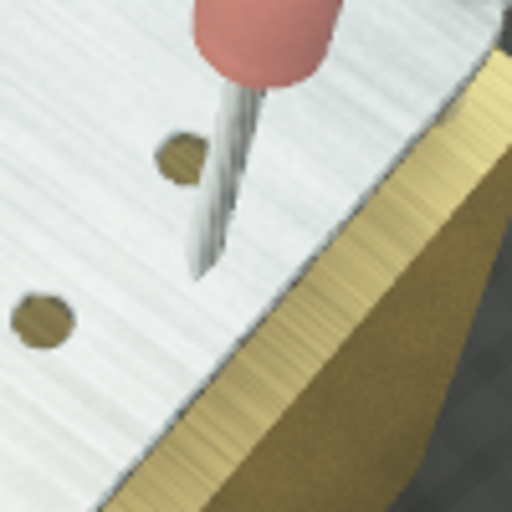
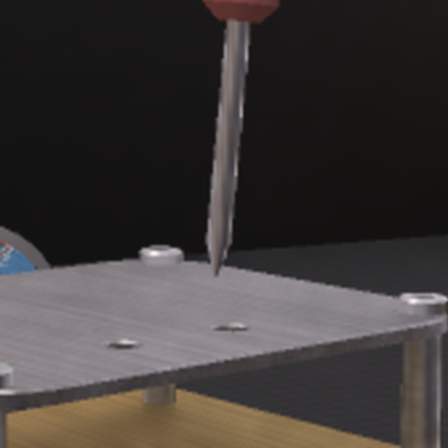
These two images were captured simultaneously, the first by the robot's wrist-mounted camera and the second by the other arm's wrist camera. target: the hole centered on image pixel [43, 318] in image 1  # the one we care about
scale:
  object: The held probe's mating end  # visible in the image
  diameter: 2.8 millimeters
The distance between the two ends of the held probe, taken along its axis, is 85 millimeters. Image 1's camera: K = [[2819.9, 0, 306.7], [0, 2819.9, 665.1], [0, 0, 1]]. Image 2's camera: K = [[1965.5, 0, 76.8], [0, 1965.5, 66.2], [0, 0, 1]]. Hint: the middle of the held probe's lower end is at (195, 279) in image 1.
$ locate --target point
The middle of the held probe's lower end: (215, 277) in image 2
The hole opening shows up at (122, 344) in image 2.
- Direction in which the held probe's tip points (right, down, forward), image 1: [-0.16, 0.36, 0.92]
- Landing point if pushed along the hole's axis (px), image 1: (188, 328)
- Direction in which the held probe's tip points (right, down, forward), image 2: [-0.09, 1.00, 0.00]
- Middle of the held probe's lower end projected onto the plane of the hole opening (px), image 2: (214, 349)
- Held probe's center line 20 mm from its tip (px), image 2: (231, 105)
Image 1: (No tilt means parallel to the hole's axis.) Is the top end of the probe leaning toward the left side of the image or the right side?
Right side
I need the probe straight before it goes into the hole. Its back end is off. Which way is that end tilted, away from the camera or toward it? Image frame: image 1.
Away from the camera.
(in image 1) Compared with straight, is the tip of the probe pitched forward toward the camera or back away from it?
The tip is pitched forward toward the camera.
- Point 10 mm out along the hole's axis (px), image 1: (43, 260)
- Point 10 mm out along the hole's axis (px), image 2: (123, 260)
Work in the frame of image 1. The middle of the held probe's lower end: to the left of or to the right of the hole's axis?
Right
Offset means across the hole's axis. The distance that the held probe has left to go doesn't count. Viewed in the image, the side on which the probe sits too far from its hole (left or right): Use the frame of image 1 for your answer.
Right
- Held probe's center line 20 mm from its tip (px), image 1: (234, 131)
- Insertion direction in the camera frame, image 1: [-0.10, 0.30, 0.95]
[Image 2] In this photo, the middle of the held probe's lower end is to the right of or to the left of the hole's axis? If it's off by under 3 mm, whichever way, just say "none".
Right
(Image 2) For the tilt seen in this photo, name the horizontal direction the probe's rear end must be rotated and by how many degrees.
Left, 5°
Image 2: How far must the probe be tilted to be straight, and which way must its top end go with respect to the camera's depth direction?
3 degrees, top end toward the camera
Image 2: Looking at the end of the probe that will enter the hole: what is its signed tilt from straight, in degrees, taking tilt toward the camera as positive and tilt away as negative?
3°
